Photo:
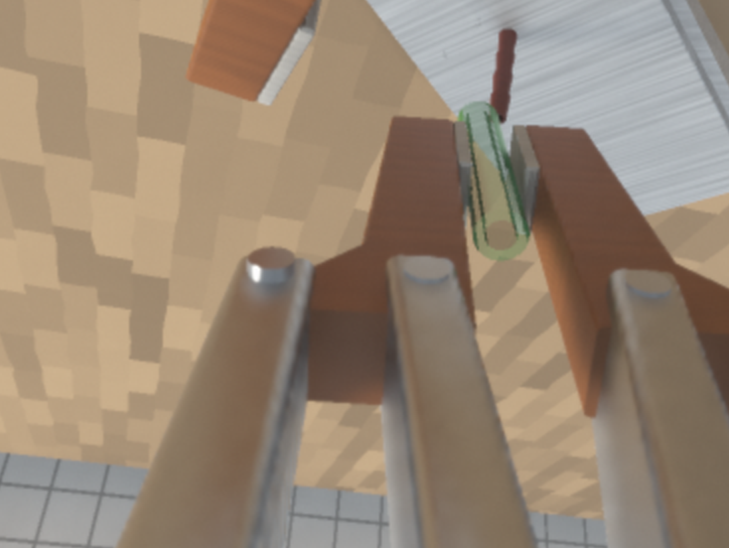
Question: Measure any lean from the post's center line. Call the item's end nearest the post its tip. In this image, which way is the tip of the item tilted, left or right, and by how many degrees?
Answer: Left, 7 degrees
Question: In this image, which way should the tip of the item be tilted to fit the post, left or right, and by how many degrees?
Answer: Right, 7 degrees
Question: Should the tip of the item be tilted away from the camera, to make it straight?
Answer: No
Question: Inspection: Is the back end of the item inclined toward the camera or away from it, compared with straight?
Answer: The back end is inclined 24° toward the camera.
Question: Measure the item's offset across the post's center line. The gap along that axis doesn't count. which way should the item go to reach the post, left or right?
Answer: right
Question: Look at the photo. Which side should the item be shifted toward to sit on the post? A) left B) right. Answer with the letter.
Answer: B
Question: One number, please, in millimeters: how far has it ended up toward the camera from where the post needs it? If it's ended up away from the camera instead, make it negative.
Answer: +1.0 mm
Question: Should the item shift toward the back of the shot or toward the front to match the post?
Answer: Toward the back
